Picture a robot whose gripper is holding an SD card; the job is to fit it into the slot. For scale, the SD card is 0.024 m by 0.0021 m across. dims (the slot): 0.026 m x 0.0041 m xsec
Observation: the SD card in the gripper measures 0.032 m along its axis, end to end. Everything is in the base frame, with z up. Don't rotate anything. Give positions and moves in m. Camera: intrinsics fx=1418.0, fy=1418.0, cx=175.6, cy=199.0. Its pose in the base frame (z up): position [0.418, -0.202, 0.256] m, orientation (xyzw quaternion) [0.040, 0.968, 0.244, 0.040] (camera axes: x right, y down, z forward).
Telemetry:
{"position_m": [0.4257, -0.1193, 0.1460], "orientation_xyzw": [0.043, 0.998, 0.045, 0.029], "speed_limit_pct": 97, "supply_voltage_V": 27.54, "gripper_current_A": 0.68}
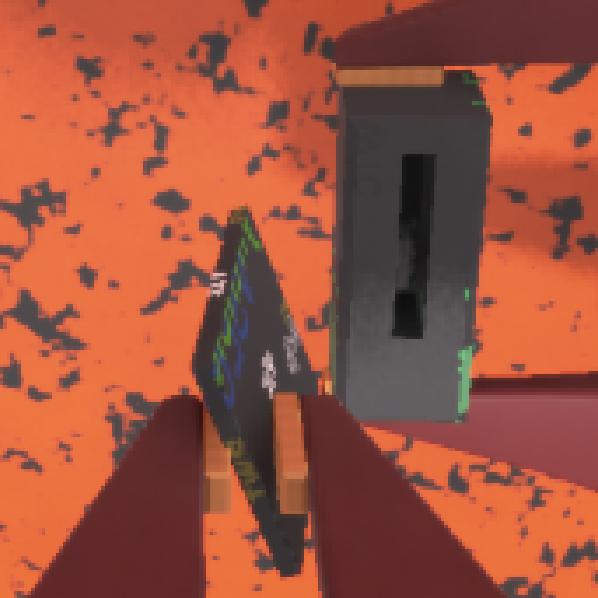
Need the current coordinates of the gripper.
[0.4257, -0.1193, 0.1460]
